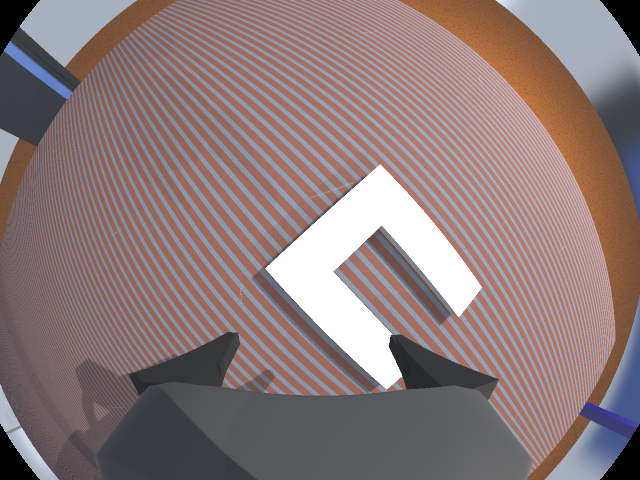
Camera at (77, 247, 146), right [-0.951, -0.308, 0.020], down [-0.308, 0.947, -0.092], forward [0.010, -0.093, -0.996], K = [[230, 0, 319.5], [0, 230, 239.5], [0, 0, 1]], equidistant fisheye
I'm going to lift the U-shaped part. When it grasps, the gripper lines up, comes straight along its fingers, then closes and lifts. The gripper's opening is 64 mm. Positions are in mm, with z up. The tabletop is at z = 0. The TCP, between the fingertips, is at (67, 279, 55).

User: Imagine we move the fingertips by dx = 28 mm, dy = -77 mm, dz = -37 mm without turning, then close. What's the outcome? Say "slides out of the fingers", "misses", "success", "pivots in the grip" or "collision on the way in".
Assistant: misses

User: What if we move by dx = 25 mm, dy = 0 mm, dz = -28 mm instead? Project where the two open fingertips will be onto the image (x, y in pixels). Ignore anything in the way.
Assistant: (214, 305) and (329, 311)

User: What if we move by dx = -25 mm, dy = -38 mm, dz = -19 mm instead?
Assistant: (322, 272) and (440, 271)
